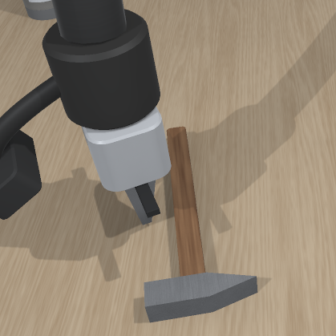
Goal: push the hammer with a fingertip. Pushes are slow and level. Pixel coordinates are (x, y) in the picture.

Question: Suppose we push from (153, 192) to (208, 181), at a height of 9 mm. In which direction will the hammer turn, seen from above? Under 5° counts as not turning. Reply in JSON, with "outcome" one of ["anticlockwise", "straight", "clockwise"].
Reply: {"outcome": "clockwise"}
